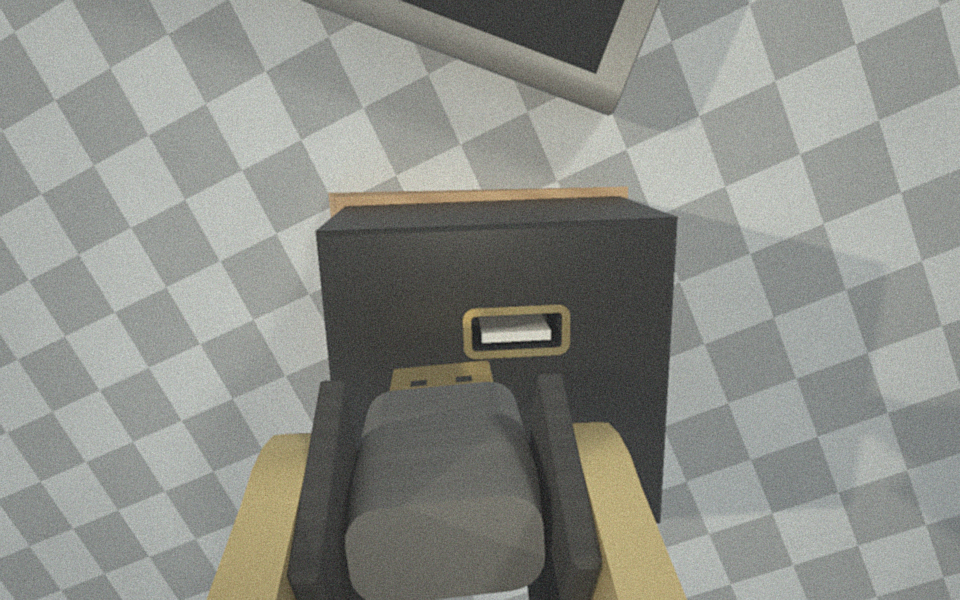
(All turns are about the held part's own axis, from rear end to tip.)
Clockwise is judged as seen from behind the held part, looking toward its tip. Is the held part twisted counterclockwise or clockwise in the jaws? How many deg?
Counterclockwise, 4°
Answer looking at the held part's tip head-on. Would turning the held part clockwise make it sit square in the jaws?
No
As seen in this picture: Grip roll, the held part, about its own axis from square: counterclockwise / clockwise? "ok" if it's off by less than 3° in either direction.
Counterclockwise
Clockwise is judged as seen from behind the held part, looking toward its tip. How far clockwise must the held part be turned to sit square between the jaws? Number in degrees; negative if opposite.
+4
